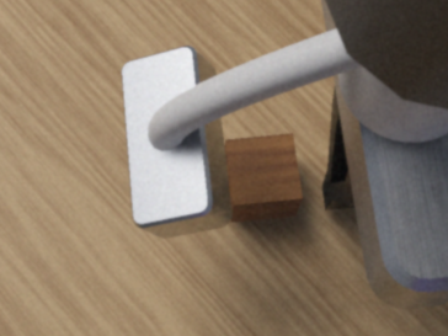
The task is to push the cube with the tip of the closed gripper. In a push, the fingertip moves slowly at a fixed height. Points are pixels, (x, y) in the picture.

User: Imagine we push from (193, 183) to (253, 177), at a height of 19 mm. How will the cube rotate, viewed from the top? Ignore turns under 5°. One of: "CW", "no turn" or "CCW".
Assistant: no turn
